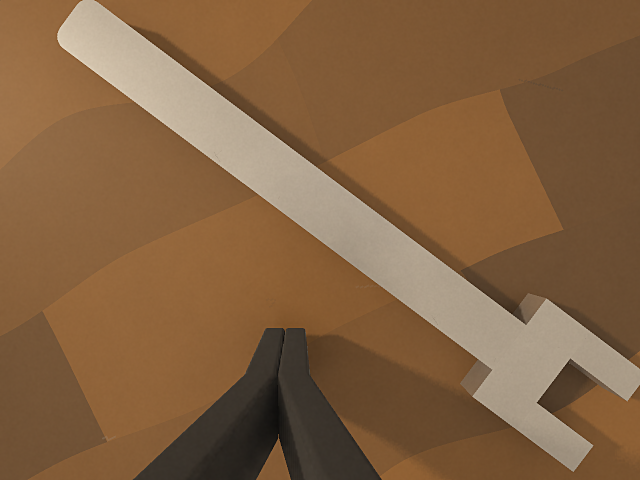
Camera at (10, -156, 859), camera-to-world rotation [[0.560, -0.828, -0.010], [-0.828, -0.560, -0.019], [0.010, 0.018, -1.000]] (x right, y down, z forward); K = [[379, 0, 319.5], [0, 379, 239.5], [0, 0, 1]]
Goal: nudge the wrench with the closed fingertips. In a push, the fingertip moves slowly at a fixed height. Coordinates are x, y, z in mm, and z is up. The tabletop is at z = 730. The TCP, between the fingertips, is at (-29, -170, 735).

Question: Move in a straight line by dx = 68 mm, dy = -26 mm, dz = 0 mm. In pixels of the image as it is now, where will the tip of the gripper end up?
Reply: (467, 229)

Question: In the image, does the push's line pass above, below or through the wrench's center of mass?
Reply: Below it

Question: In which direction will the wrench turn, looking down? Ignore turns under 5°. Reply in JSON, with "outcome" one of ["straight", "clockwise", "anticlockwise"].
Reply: {"outcome": "anticlockwise"}
